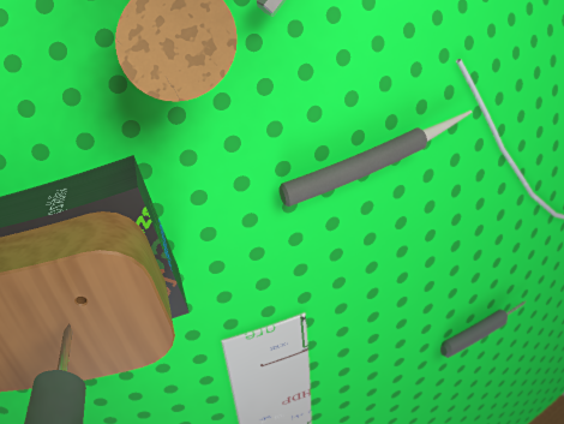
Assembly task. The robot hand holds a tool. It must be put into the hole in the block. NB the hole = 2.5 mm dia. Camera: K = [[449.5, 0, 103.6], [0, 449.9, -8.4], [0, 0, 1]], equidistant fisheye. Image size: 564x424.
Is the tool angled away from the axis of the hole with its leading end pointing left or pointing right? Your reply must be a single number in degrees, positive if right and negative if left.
0

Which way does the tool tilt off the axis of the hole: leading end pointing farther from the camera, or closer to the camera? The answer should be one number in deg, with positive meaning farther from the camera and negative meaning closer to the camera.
0

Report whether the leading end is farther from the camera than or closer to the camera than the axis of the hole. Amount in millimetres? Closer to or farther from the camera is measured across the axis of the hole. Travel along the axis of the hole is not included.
farther, 4.9 mm

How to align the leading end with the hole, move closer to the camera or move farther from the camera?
closer

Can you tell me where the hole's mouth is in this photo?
[81, 301]

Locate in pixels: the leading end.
[69, 324]

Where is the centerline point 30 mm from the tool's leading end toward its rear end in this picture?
[54, 417]

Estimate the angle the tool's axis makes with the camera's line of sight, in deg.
41°

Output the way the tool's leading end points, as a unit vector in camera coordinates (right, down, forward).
[0.02, 0.03, 1.00]

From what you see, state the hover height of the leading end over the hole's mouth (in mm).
3.7 mm

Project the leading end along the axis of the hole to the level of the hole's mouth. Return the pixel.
[70, 314]

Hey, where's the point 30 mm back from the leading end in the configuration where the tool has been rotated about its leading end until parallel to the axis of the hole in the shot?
[54, 417]

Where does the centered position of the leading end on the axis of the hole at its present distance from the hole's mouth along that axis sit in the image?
[80, 310]
